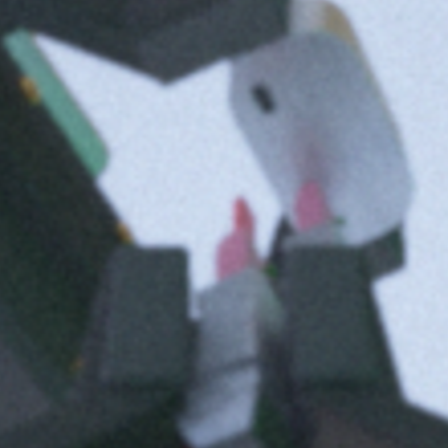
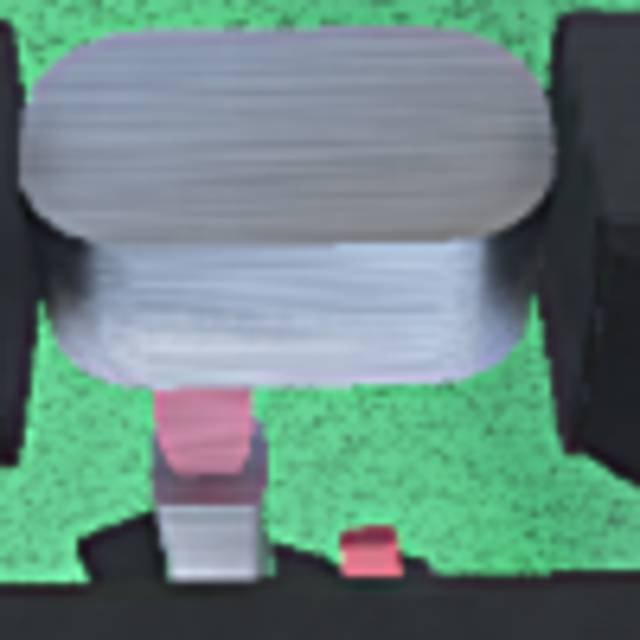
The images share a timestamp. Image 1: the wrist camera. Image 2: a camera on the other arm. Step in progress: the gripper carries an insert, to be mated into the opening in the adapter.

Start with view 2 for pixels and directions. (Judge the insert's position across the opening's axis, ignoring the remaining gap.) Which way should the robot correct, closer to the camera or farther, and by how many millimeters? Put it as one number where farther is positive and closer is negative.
+6.4 mm
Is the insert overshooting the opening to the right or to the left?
left
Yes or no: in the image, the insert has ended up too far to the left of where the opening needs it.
Yes
